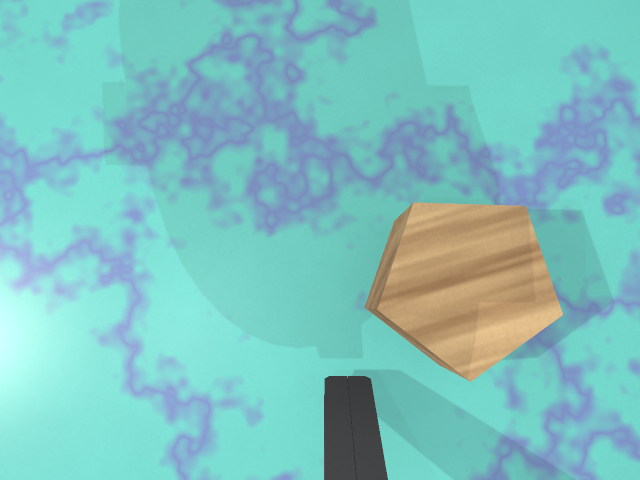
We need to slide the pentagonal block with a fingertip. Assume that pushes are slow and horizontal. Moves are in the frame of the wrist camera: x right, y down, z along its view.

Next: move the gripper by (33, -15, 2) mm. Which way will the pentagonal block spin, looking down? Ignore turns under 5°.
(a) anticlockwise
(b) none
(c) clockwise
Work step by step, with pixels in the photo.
The push goes from (346, 382) to (459, 330).
In the photo, it goes mostly right.
The center of mass is at (453, 283). Projected to the push's height, it's at (445, 284).
The push's line passes below the center of mass.
Pushing right, below the center of mass, turns it counterclockwise.
Answer: a

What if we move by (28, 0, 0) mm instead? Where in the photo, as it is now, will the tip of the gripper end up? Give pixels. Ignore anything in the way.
(443, 382)

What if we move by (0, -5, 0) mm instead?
(346, 367)
